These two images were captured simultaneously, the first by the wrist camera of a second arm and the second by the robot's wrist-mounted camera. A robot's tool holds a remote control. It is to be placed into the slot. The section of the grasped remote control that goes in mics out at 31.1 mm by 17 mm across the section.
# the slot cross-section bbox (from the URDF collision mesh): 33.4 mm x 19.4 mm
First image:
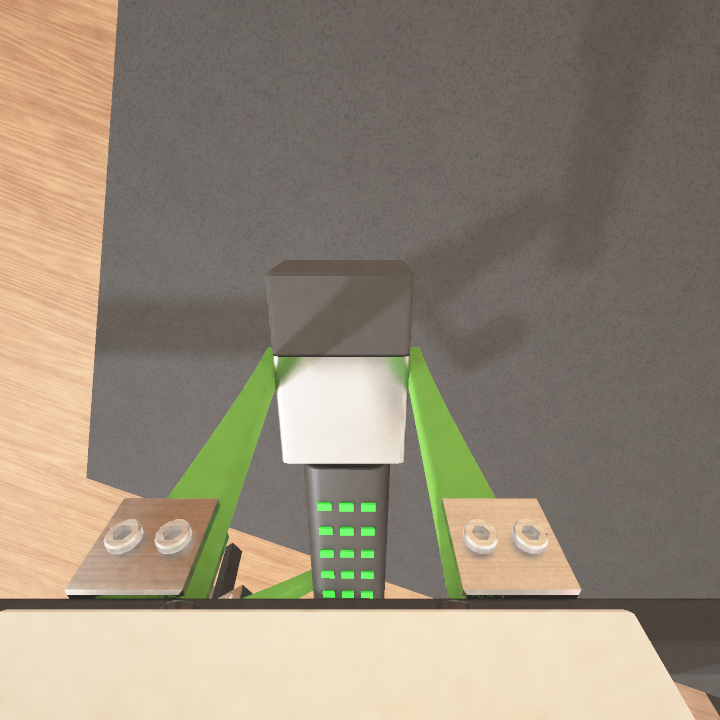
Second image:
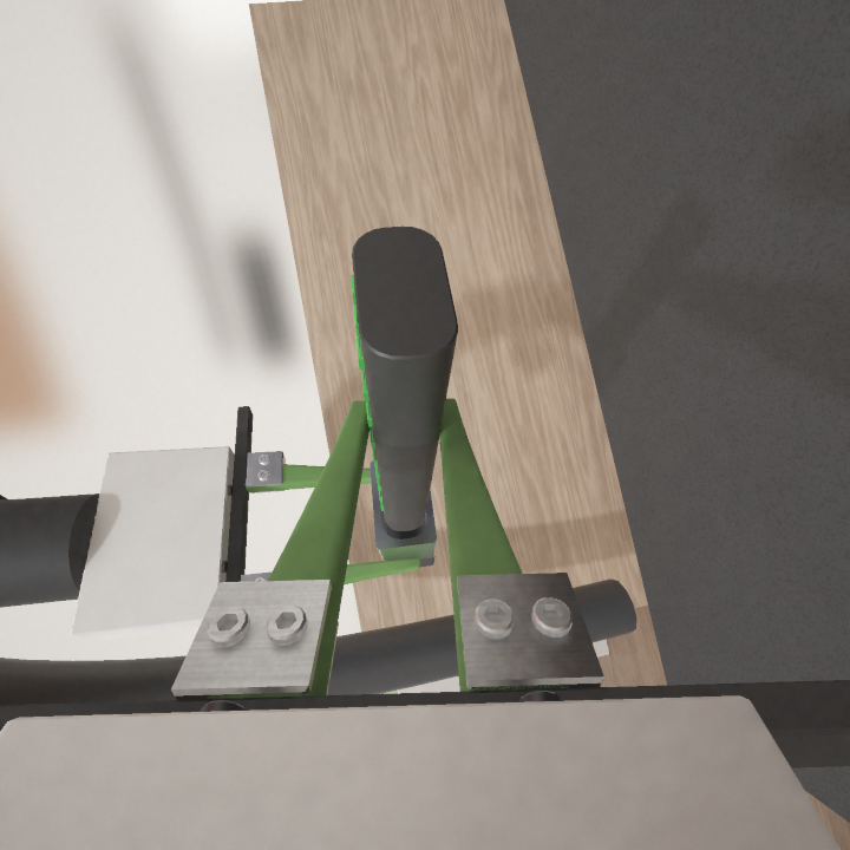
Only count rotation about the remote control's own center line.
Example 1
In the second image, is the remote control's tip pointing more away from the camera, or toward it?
Away

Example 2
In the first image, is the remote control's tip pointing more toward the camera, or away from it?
Toward

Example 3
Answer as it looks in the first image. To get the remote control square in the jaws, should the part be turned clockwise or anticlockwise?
Anticlockwise
